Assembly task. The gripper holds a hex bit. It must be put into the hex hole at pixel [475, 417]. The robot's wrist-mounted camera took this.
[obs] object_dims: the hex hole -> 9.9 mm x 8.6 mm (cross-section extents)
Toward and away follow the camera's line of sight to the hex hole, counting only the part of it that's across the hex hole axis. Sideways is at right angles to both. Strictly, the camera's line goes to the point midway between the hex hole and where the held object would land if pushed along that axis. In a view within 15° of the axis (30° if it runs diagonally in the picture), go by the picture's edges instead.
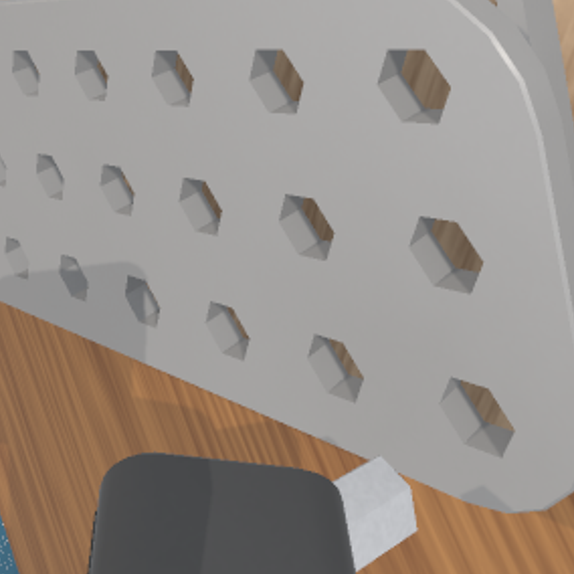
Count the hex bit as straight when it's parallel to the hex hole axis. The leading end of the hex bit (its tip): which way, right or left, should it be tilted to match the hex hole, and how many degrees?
Left, 10°
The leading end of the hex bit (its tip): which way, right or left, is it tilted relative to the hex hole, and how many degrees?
Right, 10°
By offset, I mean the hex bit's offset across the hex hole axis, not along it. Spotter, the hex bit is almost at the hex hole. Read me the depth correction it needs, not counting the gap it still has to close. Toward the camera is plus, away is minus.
+8.8 mm
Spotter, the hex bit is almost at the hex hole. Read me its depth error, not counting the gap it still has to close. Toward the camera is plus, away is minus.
-8.8 mm
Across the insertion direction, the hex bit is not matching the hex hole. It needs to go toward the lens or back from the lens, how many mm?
Toward the lens, 8.8 mm.
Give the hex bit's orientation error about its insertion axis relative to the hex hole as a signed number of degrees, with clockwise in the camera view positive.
24°
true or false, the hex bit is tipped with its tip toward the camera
false
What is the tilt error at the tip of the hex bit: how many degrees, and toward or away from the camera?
4° away from the camera
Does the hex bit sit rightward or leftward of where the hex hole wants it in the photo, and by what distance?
Leftward, 0.9 mm
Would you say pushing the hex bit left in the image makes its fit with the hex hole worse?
Yes
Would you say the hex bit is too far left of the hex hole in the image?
Yes
